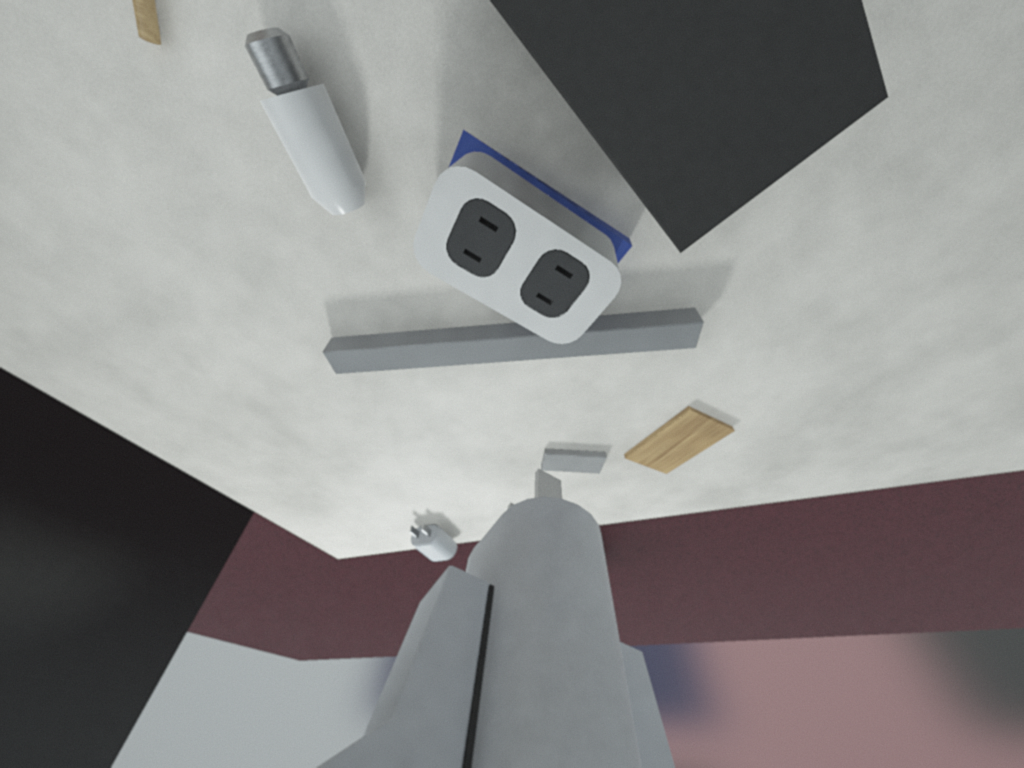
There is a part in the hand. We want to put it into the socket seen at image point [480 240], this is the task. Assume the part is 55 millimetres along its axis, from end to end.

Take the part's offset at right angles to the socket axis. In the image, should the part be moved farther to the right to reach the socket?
No
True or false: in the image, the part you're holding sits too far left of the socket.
False
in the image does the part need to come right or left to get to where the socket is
left
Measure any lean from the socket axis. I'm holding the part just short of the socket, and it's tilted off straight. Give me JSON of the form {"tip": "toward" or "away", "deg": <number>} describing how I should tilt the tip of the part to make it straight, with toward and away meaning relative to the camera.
{"tip": "toward", "deg": 15}
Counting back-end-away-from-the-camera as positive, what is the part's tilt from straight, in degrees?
-15 degrees
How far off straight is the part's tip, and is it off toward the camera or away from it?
15°, away from the camera
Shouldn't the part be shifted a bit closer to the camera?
Yes
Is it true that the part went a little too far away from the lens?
Yes
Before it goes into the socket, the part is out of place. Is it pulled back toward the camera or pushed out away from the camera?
Pushed out
